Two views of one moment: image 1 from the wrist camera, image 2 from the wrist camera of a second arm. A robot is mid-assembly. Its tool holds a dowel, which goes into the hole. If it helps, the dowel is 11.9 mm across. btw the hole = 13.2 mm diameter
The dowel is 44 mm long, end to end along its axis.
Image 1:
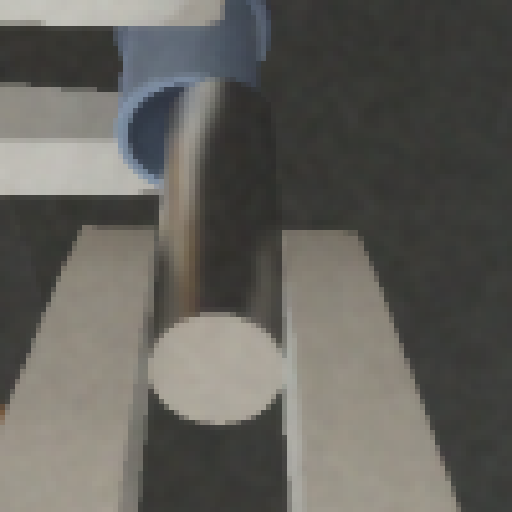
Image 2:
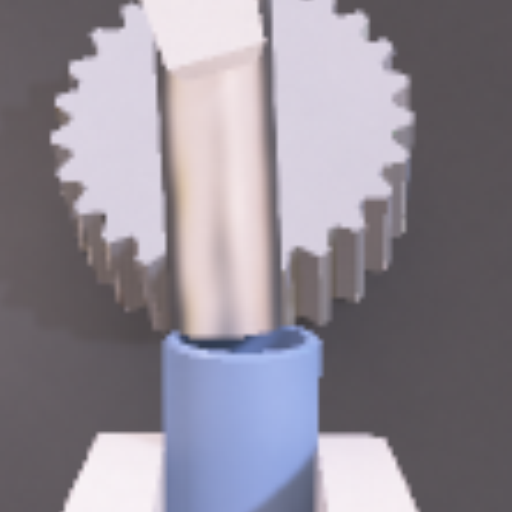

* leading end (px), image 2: (227, 324)
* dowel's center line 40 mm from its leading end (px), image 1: (216, 344)
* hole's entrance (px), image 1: (187, 135)
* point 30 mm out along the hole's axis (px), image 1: (178, 305)
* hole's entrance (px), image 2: (242, 337)
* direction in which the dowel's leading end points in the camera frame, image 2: [0.06, 0.97, 0.23]
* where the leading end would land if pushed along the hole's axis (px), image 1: (220, 124)
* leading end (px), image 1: (220, 126)
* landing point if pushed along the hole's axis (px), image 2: (227, 329)
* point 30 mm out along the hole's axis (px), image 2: (245, 36)

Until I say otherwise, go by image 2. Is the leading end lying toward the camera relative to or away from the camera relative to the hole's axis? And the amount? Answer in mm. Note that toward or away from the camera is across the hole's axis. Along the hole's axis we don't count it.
away, 3.6 mm

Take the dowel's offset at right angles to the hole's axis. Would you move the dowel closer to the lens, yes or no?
Yes
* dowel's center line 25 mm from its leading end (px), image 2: (215, 81)

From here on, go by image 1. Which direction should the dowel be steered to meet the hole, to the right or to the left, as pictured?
It should be steered to the left.

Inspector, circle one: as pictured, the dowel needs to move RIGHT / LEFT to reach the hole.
Left

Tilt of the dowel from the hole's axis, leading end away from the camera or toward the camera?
away

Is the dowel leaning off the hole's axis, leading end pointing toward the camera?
no
